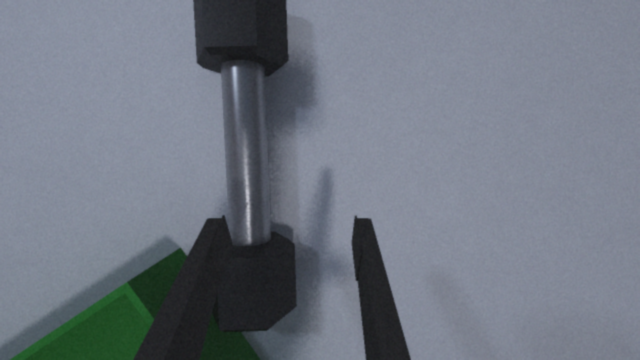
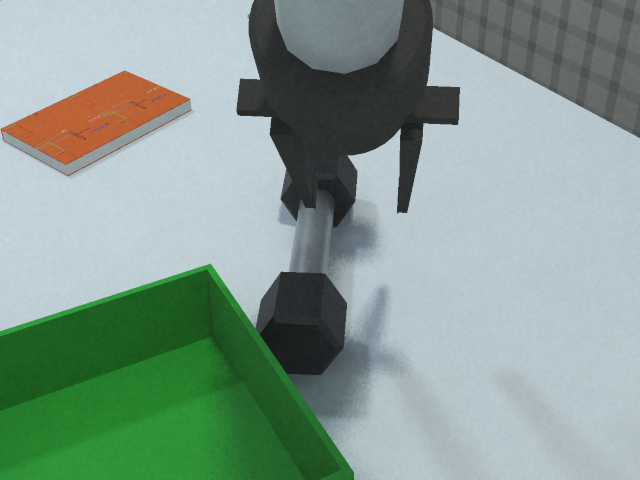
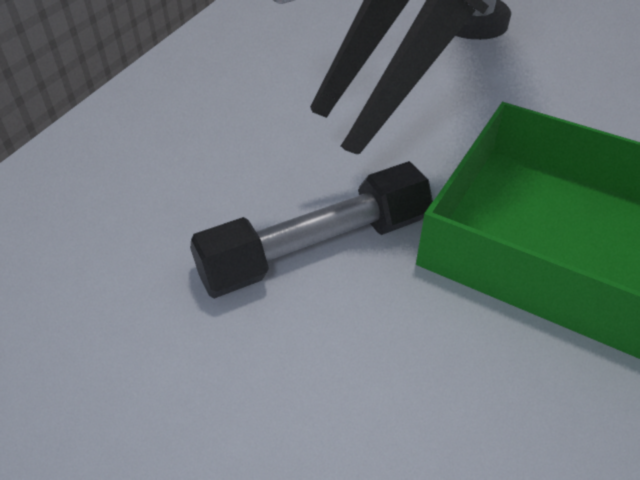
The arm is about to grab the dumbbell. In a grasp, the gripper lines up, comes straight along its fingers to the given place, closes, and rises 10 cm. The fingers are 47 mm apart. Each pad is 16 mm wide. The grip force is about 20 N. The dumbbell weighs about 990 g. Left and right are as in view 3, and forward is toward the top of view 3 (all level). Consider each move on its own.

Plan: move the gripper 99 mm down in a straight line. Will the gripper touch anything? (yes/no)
yes

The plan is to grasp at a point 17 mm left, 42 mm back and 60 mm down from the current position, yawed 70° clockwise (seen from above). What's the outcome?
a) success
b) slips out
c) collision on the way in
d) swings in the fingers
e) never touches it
c

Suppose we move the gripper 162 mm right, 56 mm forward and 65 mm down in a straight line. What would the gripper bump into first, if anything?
The tray
